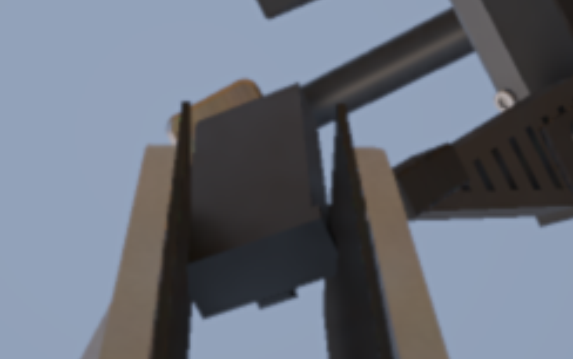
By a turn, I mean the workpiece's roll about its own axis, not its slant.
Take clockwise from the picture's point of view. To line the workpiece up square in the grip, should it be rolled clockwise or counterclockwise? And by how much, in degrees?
Clockwise, 24.6°
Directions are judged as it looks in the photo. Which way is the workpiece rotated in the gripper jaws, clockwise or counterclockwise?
Counterclockwise
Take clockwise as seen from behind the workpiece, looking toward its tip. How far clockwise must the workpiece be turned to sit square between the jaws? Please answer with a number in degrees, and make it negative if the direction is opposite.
24.6
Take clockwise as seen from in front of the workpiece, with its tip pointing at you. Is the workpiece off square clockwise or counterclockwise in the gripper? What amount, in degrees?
Clockwise, 24.6°
